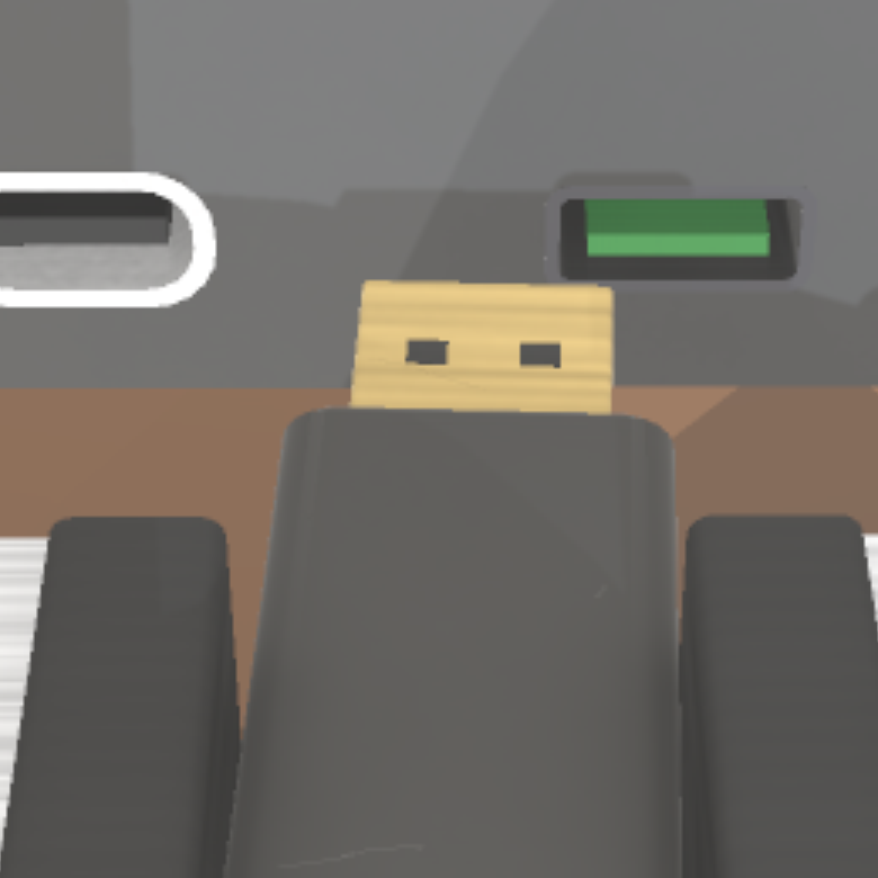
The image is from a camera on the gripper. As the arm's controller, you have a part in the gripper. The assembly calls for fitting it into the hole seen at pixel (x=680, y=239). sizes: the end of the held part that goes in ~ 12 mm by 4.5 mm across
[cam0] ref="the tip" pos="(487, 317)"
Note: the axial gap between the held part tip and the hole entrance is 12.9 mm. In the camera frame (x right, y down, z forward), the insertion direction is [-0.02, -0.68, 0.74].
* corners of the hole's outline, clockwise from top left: (560, 198), (803, 197), (796, 279), (558, 280)
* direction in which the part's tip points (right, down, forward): [0.03, -0.69, 0.73]
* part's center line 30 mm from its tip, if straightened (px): (495, 751)
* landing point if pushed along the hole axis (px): (485, 170)
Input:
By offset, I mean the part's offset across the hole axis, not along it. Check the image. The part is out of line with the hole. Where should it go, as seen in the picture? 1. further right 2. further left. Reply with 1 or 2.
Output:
1
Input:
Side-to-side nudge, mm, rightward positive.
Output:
9.9 mm
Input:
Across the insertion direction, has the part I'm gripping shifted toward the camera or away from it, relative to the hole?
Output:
It has shifted toward the camera.
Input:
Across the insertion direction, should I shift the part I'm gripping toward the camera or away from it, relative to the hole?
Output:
I should shift it away from the camera.
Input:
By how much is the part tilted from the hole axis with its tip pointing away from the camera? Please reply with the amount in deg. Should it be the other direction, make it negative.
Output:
-1
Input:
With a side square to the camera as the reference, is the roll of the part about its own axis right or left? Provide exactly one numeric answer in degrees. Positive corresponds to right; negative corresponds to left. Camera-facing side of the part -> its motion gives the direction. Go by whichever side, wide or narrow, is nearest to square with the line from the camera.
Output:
-2
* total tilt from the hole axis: 3°
